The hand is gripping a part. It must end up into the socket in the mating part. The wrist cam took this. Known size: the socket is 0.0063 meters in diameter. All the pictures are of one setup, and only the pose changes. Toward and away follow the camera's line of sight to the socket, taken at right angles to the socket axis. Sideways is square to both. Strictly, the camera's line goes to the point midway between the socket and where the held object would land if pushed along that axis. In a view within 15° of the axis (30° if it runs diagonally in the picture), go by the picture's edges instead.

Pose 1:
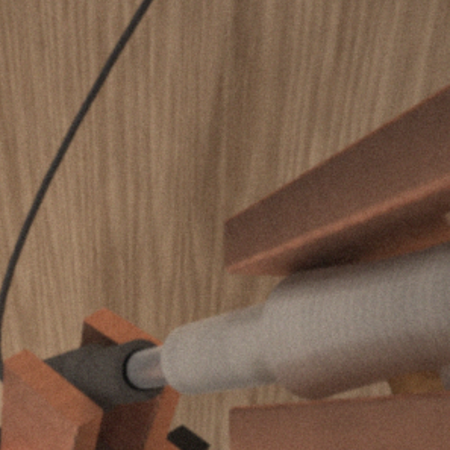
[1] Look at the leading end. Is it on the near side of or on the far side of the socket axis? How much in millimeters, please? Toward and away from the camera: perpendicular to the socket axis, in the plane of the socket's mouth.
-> 0.0 mm

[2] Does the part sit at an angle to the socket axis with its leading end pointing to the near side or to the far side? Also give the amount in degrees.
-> 0°
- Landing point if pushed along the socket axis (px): [141, 370]

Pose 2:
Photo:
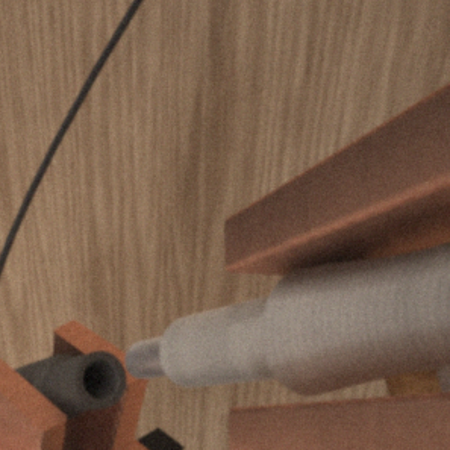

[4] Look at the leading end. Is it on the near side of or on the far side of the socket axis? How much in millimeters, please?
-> Far side, 2.4 mm

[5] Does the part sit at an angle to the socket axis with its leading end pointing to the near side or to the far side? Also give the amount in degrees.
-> 0°
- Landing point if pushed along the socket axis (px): [112, 367]

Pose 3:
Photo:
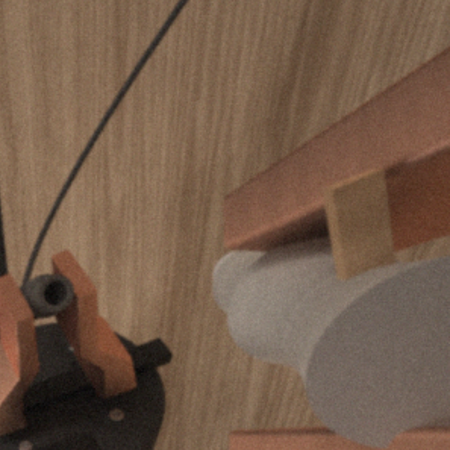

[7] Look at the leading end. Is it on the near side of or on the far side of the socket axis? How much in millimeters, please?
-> Far side, 8.9 mm

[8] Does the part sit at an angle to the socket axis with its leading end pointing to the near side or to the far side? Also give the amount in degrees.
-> Far side, 19°
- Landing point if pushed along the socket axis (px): [92, 300]

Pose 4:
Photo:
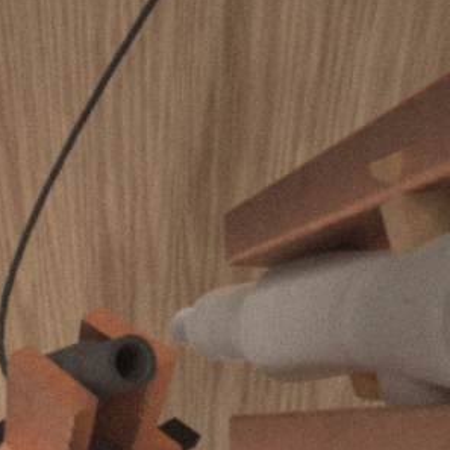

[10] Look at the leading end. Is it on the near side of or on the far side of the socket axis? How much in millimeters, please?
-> Far side, 3.5 mm

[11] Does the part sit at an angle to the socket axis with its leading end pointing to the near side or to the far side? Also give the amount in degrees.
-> Far side, 21°
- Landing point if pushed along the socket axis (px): [145, 339]

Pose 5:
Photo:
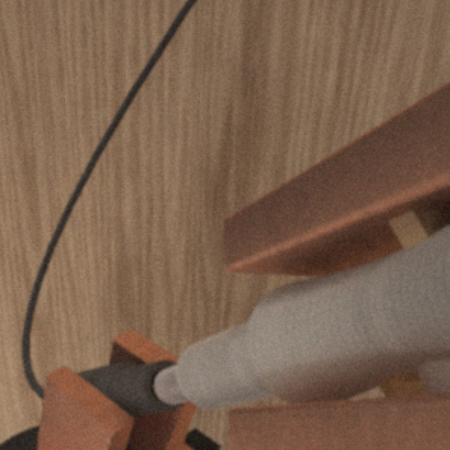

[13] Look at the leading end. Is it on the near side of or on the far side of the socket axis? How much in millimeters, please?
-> Near side, 9.8 mm

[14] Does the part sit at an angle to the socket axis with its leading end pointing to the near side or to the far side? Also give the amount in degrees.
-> Far side, 11°
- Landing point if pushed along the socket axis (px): [119, 393]

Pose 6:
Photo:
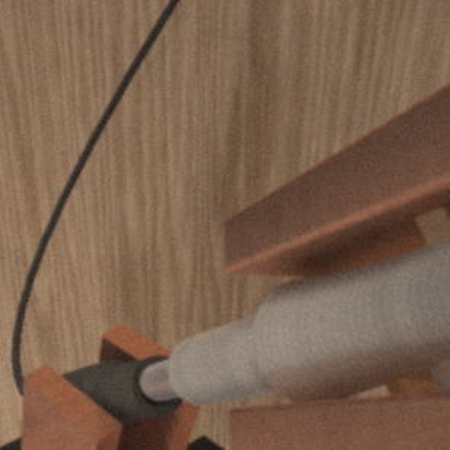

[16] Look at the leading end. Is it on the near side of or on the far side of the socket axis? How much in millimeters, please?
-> Near side, 1.7 mm

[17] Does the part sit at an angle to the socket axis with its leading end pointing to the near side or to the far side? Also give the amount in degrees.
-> Far side, 3°
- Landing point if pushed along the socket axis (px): [149, 384]

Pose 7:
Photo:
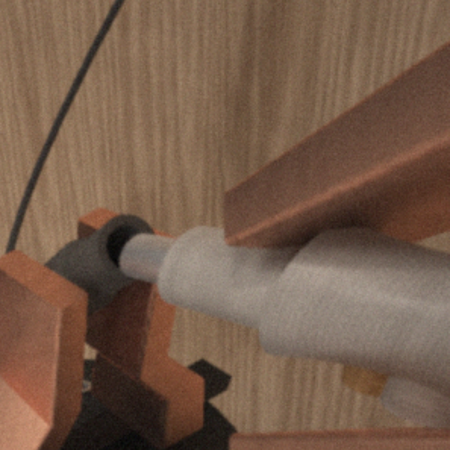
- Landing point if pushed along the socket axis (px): [128, 259]

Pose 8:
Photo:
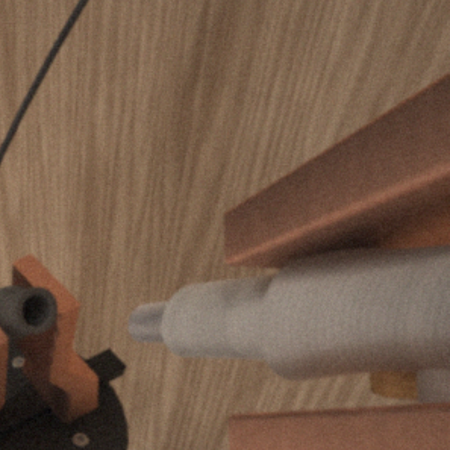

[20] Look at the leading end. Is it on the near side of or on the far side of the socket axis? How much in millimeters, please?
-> Far side, 2.0 mm

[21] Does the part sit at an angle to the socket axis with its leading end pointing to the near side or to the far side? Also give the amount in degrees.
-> 0°
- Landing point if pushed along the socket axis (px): [45, 327]
